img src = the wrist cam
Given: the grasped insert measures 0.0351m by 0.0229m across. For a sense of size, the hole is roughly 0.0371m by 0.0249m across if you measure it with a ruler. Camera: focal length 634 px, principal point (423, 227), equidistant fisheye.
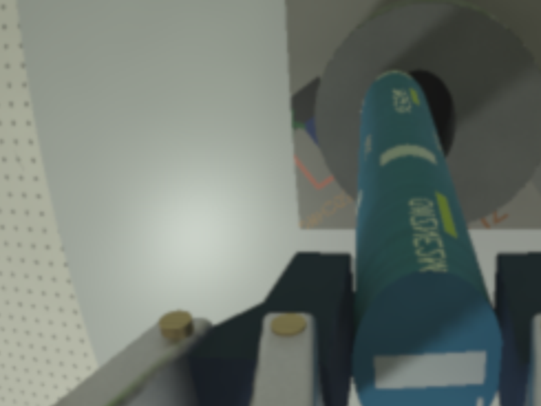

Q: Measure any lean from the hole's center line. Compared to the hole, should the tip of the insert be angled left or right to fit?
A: Right.
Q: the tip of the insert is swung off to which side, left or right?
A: left
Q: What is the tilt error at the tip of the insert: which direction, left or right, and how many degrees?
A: Left, 5°
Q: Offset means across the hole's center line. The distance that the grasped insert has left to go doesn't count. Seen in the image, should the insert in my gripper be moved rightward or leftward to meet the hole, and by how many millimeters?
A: Rightward, 8.3 mm
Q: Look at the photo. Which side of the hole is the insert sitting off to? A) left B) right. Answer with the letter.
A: A
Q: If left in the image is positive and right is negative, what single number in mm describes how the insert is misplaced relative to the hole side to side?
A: +8.3 mm
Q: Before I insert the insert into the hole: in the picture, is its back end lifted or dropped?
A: Dropped
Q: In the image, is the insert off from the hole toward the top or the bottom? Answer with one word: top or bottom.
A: top
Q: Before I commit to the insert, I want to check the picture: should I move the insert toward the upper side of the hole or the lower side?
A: Move it toward the lower side in the picture.
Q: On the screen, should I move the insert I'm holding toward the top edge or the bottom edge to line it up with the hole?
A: bottom
